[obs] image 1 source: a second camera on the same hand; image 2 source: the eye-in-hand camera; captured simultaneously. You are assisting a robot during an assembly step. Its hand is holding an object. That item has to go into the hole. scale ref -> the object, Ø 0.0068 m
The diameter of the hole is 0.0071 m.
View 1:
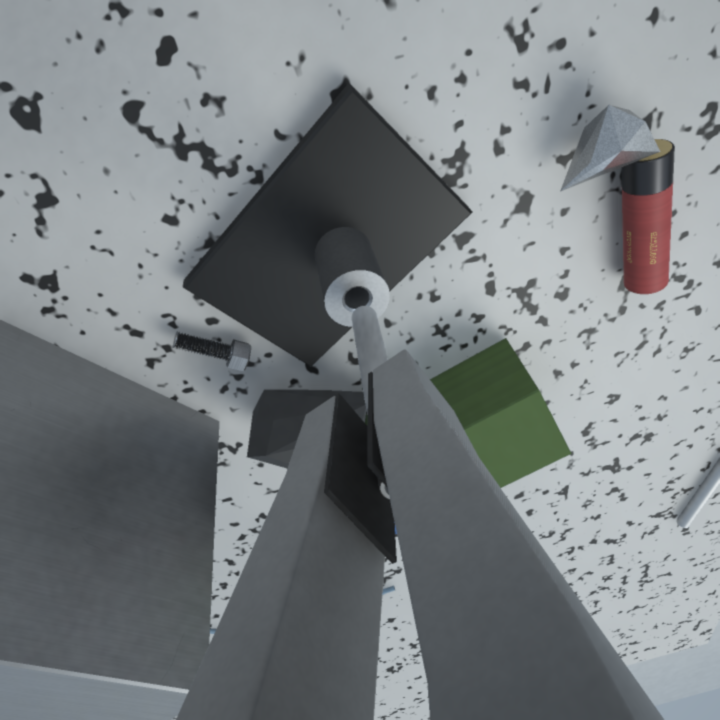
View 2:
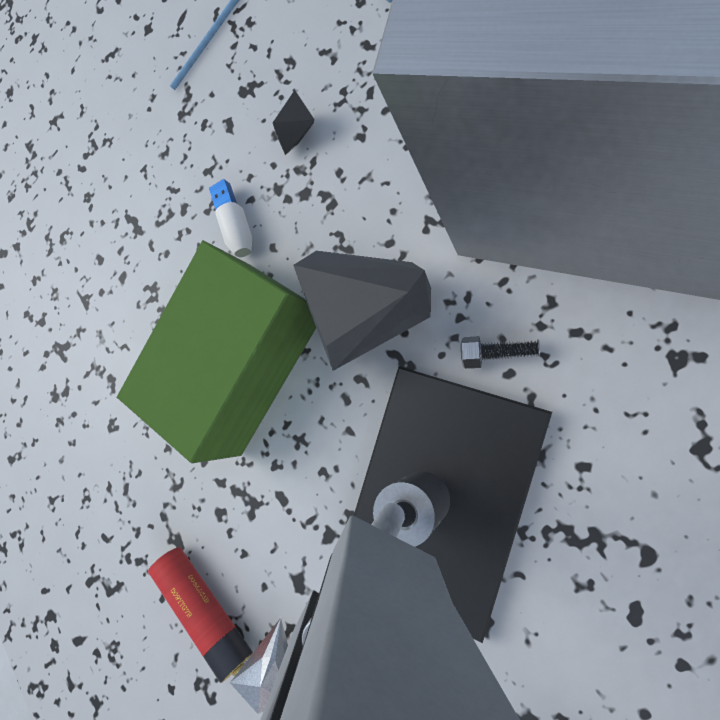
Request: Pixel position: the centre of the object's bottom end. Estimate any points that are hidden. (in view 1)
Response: (364, 317)
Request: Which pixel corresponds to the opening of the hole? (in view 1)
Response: (357, 299)
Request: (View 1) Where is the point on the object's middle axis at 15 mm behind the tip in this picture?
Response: (370, 345)
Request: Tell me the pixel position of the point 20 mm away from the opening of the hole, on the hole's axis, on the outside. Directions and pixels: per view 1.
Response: (370, 343)
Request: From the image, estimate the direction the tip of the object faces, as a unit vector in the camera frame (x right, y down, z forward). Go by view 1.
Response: [-0.09, -0.53, 0.85]
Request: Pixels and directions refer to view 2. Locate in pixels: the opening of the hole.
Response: (403, 514)
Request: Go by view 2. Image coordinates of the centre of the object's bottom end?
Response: (392, 515)
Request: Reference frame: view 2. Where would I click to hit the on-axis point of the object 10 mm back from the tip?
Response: (386, 527)
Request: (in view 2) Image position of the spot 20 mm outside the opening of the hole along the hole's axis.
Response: (382, 531)
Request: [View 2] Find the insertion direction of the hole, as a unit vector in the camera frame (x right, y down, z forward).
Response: [0.34, 0.10, 0.93]
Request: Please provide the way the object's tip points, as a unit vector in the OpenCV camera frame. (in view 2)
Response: [0.22, 0.03, 0.97]
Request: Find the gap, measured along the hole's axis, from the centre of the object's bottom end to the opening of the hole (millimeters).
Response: 6.6
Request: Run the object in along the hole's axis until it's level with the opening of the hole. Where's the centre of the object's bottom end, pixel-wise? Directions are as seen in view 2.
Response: (398, 510)
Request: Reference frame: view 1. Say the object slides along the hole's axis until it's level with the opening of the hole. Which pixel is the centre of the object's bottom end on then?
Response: (360, 304)
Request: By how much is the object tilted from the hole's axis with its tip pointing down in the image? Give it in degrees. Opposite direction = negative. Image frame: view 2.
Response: -4
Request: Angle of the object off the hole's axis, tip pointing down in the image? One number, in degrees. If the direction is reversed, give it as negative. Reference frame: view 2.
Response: -4
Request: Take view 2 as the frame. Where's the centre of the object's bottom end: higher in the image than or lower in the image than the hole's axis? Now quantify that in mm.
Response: 1.0 mm higher
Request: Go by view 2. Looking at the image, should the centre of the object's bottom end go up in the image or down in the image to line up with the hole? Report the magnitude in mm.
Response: 1.0 mm down
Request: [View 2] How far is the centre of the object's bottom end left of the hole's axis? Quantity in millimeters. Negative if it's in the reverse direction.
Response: 1.3
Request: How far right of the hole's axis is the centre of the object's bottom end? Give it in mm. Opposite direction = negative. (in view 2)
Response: -1.3
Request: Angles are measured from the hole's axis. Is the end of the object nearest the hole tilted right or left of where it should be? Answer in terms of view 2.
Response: left
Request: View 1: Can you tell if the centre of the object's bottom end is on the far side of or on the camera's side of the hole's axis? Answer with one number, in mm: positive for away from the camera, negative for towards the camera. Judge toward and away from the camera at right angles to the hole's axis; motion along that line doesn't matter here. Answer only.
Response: 1.6
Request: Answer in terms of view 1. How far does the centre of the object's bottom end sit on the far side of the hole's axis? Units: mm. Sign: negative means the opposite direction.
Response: 1.6
